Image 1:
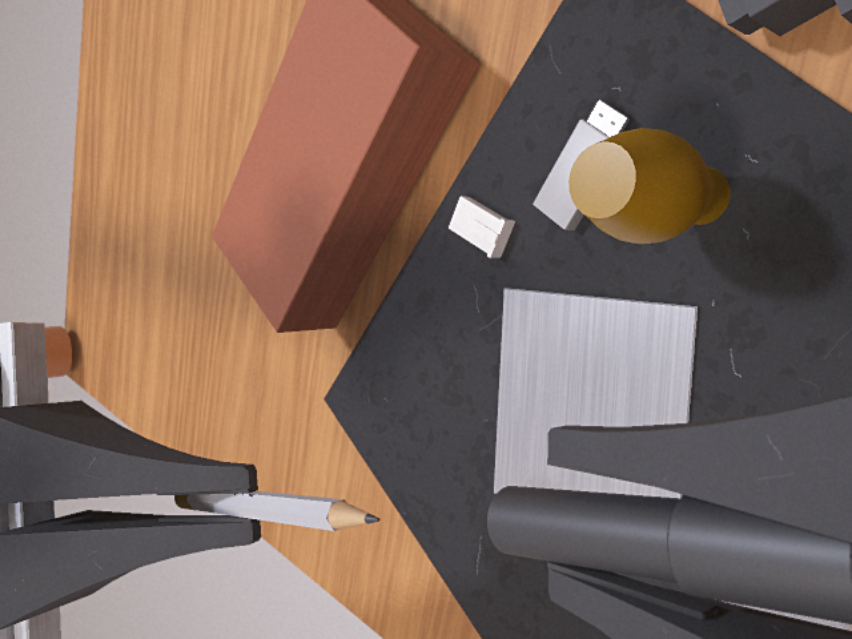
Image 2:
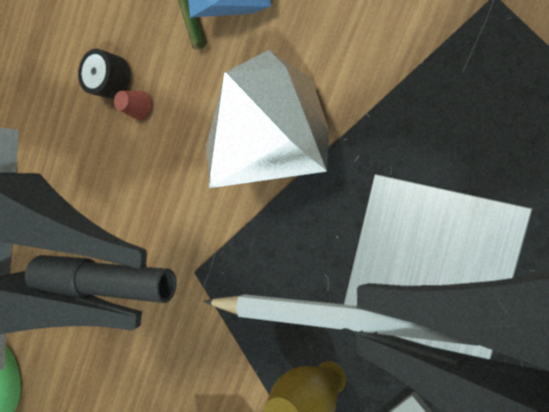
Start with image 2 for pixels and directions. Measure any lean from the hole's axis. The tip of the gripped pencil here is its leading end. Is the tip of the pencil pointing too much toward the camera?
No
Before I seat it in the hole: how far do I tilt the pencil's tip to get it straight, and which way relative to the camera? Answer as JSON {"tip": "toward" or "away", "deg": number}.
{"tip": "toward", "deg": 1.8}
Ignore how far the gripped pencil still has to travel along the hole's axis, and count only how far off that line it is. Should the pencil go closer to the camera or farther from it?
Farther
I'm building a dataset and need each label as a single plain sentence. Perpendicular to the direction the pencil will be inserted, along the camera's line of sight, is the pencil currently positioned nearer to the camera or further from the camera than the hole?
It is positioned nearer to the camera.
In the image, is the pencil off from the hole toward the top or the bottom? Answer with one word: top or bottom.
bottom
